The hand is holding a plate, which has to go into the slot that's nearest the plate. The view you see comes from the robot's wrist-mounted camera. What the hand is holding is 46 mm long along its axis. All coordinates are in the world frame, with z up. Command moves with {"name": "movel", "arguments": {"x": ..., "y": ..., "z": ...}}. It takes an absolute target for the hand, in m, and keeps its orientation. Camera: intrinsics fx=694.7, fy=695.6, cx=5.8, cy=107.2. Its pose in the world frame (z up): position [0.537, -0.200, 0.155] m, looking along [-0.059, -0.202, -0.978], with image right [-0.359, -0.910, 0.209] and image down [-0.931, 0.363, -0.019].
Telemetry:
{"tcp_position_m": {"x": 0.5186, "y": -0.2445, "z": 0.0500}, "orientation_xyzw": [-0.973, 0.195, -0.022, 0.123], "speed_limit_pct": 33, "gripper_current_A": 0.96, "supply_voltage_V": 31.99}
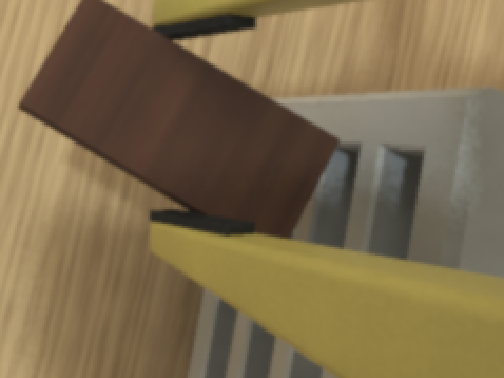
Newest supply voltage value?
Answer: 31.99 V
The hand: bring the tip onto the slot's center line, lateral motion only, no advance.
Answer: {"name": "movel", "arguments": {"x": 0.5172, "y": -0.2436, "z": 0.0481}}
